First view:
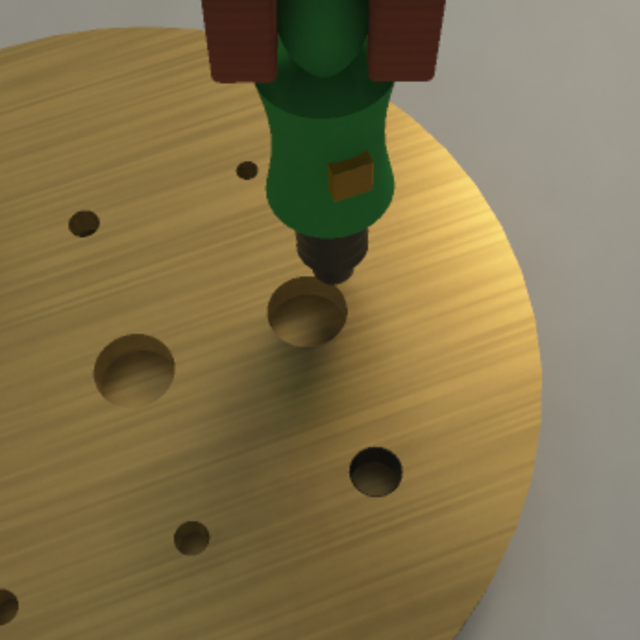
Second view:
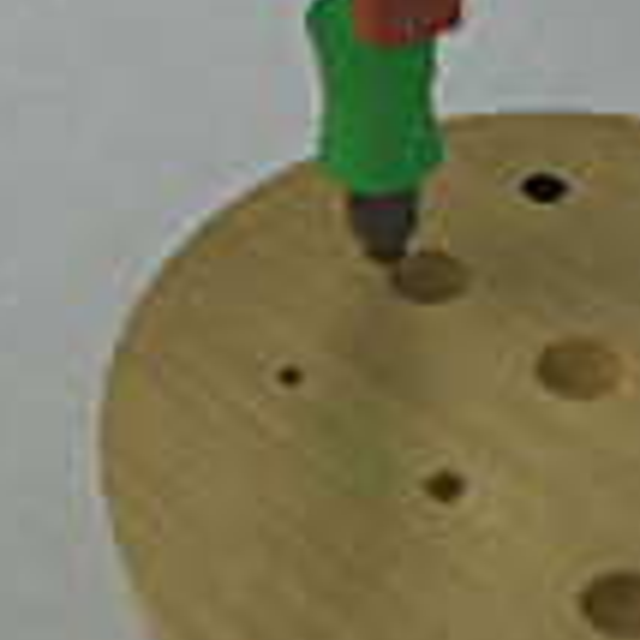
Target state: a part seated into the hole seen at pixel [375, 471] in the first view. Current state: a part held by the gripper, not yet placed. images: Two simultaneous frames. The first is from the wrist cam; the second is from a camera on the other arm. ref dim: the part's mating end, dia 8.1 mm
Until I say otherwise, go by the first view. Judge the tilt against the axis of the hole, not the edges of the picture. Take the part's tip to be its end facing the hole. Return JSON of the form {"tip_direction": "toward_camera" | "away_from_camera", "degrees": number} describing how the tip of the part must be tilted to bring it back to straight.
{"tip_direction": "away_from_camera", "degrees": 4}

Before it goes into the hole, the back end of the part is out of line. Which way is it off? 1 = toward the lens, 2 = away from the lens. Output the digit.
2

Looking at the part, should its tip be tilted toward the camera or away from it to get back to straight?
away

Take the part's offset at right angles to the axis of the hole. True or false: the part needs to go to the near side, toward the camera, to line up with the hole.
True

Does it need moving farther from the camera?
No.

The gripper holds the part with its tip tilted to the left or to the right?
The tip is tilted to the right.

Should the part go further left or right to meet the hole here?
right

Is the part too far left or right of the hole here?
left
